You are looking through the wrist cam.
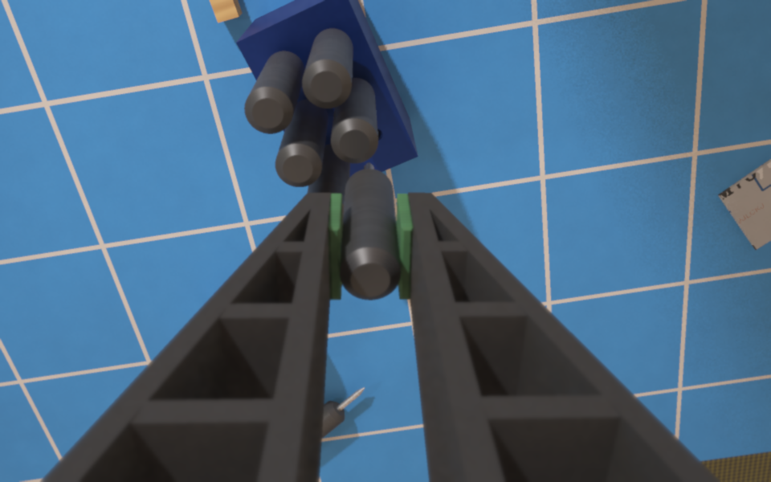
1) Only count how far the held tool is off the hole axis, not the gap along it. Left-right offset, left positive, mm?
2.4 mm

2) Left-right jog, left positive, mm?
-2.4 mm

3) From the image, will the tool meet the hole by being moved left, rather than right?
No

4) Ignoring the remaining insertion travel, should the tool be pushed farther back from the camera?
Yes.
